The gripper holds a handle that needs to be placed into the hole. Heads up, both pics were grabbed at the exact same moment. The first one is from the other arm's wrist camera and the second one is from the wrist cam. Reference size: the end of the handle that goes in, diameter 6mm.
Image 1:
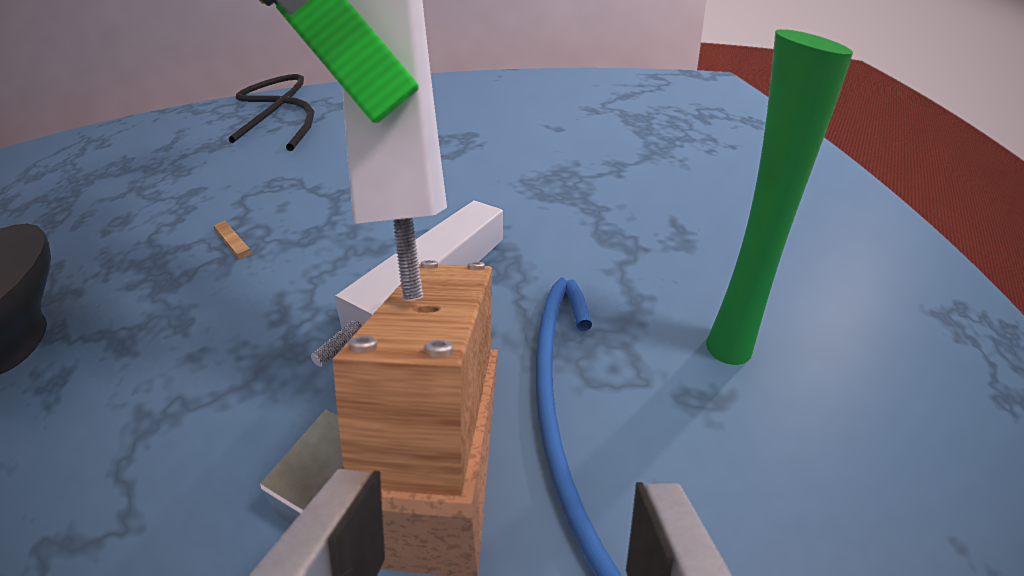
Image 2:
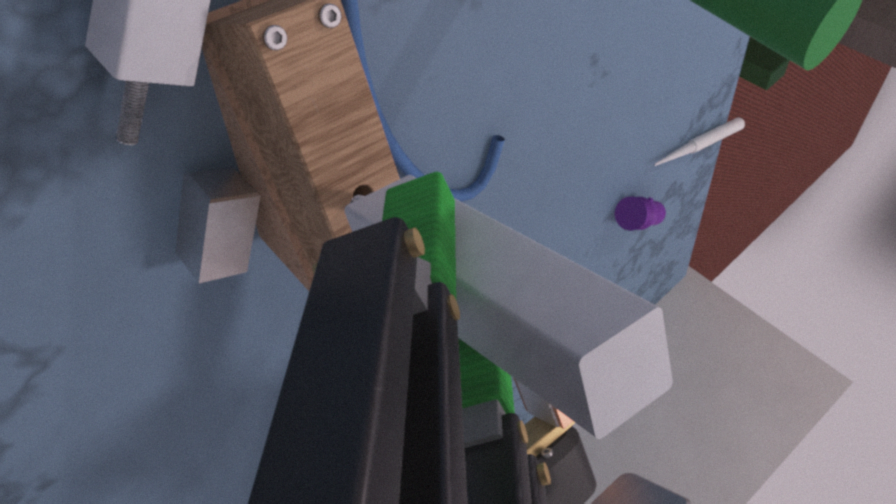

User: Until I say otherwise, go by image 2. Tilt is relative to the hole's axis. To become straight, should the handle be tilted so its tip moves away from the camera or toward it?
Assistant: It should be tilted so its tip moves toward the camera.

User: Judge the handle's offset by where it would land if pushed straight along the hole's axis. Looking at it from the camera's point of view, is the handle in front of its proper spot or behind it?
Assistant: front

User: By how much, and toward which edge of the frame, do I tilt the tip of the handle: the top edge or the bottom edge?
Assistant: 4.4° toward the bottom edge

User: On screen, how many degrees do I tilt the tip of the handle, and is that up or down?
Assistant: 4.4°, down
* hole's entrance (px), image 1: (426, 308)
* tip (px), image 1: (412, 298)
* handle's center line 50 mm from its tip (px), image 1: (391, 115)
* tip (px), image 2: (358, 204)
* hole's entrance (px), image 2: (363, 196)
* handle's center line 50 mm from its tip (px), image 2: (437, 254)
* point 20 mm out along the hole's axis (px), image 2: (398, 210)
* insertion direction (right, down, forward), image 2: [-0.59, -0.26, 0.76]
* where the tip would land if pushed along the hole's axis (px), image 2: (353, 202)
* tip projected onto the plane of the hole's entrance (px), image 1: (413, 308)

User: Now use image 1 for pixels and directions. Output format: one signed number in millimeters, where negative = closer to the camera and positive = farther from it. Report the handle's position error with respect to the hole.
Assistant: 0.6

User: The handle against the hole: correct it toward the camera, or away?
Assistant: toward the camera

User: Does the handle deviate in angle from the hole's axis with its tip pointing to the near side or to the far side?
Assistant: near side

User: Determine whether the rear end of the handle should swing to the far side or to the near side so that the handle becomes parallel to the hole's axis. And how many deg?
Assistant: near side, 2.2 deg
